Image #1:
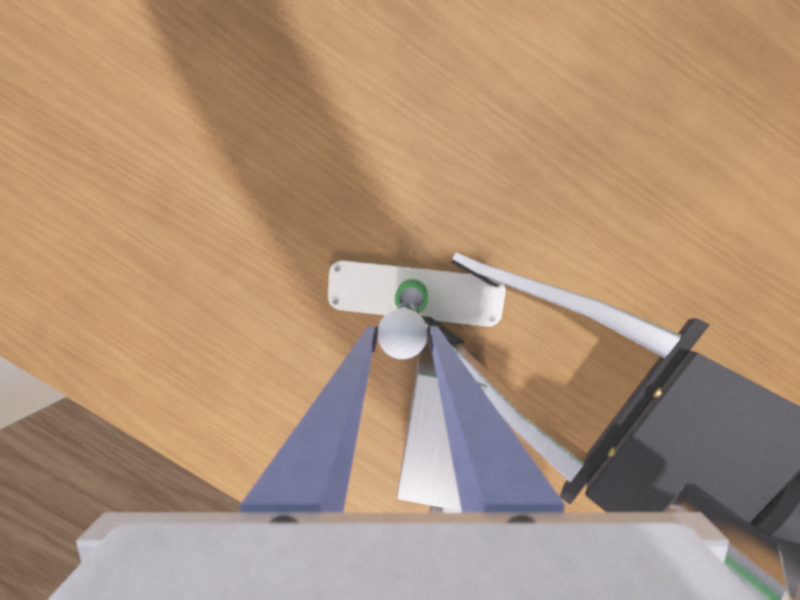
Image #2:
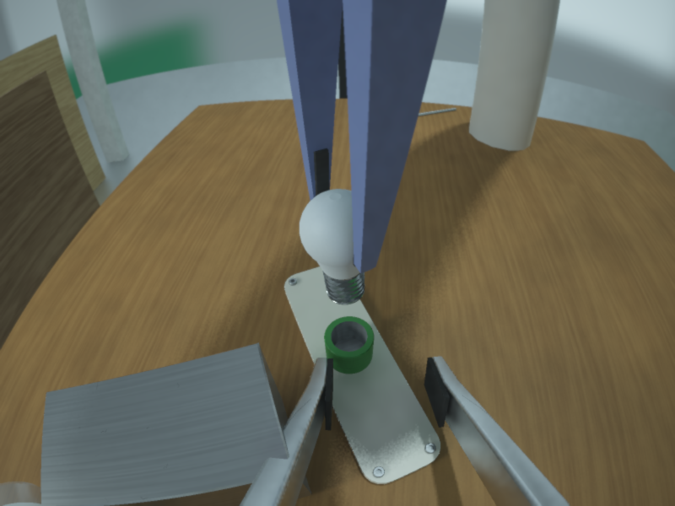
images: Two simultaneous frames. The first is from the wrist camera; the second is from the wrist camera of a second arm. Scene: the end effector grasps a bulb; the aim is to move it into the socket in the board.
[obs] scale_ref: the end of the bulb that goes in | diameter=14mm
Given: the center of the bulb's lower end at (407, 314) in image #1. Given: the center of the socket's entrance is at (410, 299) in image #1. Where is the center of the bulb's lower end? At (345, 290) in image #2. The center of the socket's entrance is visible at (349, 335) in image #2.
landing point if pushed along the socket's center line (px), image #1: (410, 301)
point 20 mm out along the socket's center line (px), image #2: (348, 307)
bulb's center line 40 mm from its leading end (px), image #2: (335, 198)
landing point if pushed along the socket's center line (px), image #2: (347, 337)
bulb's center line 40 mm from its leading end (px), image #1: (400, 342)
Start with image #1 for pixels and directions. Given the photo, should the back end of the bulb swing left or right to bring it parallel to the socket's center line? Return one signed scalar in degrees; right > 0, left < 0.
1
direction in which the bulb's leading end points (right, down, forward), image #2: [0.08, 0.69, 0.72]
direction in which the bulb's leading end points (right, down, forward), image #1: [0.10, -0.28, 0.96]
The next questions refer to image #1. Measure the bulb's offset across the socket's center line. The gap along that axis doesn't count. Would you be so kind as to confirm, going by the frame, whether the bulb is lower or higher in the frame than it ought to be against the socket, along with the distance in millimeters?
Lower, 1.0 mm
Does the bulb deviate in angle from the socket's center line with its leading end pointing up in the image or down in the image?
up
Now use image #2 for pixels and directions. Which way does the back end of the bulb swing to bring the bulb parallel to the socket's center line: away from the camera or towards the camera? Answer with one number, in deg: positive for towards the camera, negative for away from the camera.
-1
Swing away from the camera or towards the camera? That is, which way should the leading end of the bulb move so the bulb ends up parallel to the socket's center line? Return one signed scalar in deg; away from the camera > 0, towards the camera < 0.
-1
